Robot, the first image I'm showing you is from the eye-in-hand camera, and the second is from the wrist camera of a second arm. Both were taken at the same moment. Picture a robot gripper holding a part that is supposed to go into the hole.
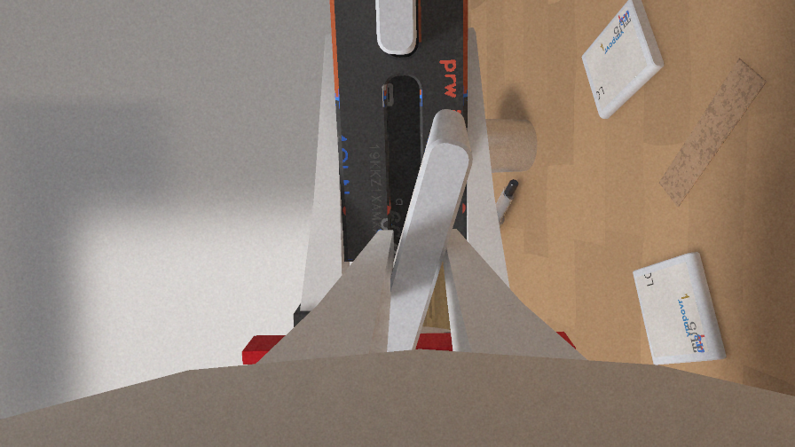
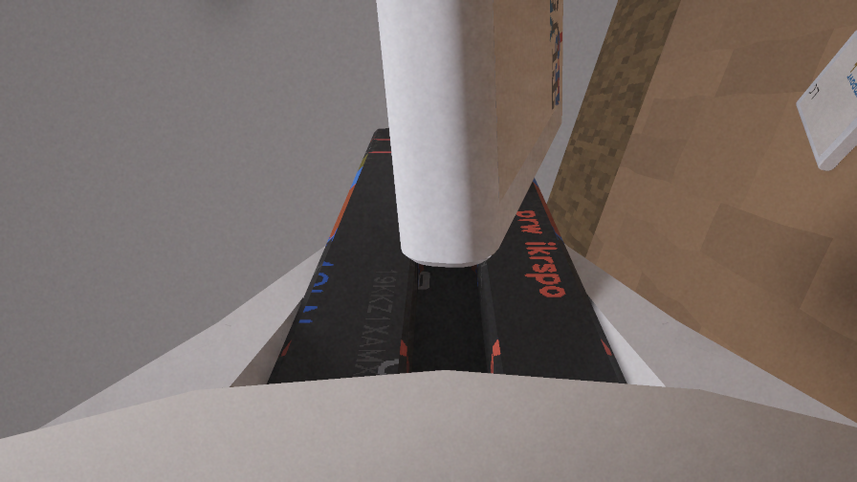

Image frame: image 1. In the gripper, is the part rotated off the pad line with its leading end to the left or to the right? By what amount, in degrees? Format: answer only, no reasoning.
Right, 3 degrees
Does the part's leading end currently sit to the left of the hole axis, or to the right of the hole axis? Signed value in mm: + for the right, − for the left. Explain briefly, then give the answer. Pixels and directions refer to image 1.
Leading end at (426, 200), hole at (404, 165)
Gap along the axis ≈ 21.5 mm
Pushed straight in, it lands at (425, 185)
Its miss has a component of 21.0 px to the right
Scale that way ≈ 2.81 px/mm
Offset = 21.0 / 2.81 = 7.5 mm
Final answer: +7.5
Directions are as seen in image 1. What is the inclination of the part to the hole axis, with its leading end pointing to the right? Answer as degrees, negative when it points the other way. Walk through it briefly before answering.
Leading end at (426, 200)
50 mm back along its center line: (418, 250)
If it were straight, that would be at (430, 250)
The difference has a component of 12.0 px to the left
At about 4.17 px/mm, that's 12.0 / 4.17 = 2.9 mm
Its rear end leans asin(2.9 / 50) = 3° that way, so its leading end points to the right
Final answer: +3
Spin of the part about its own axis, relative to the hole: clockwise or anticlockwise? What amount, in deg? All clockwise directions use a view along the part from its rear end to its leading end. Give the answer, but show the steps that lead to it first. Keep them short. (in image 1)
Across its leading end, its midline runs from (414, 196) to (438, 203)
Matched to the hole, that would run from (414, 200) to (439, 200)
So it's rolled about 16° clockwise
Final answer: Clockwise, 16 degrees
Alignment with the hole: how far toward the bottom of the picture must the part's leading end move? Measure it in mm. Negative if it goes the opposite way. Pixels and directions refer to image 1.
-7.5
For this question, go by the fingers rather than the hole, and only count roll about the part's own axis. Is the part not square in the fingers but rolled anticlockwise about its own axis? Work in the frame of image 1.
No
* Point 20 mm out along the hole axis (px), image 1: (403, 176)
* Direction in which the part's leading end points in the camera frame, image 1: [0.08, -0.28, 0.96]
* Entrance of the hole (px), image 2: (448, 289)
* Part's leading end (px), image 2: (502, 173)
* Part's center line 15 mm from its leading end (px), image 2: (499, 58)
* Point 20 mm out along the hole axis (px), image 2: (448, 168)
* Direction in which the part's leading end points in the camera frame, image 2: [0.07, 0.92, 0.39]
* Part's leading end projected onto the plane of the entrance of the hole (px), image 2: (498, 313)
